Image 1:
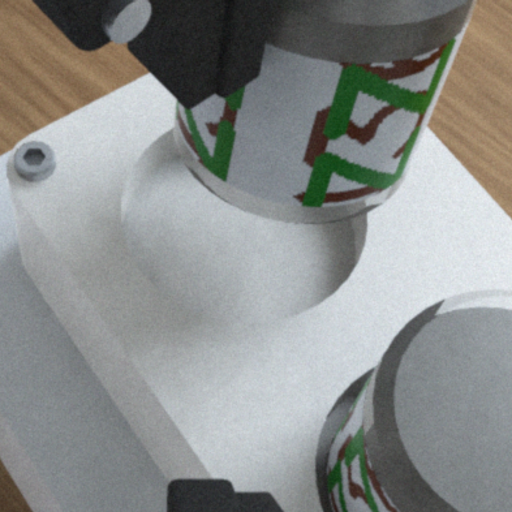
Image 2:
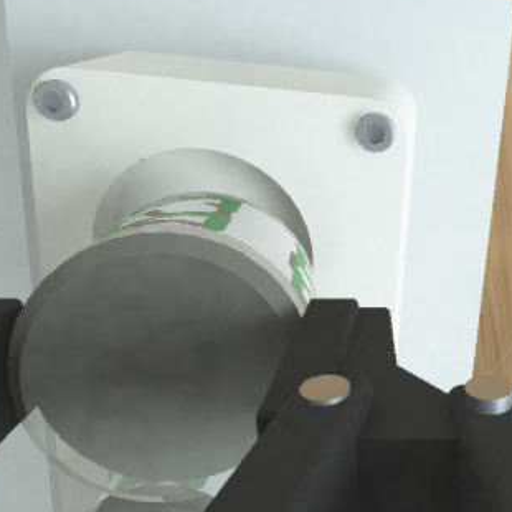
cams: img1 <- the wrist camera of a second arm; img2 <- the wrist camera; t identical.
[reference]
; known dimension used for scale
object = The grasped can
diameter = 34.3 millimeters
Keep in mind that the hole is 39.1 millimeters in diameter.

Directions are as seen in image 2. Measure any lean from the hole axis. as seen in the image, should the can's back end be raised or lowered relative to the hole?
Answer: it should be lowered.

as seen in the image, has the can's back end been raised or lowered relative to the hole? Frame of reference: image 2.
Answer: it's been raised.

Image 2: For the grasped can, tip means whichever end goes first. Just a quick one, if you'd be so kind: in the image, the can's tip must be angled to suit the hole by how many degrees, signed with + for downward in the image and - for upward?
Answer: -7°

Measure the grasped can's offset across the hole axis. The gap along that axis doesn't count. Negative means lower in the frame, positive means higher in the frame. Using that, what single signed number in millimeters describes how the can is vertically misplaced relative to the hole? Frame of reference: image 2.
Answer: -2 mm

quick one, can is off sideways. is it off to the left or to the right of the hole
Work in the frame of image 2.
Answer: to the right

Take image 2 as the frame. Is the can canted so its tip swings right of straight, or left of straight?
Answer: Left

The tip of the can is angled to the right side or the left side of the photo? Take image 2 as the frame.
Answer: It is angled to the left side.

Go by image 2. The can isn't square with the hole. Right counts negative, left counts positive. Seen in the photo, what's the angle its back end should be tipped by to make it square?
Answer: 10°
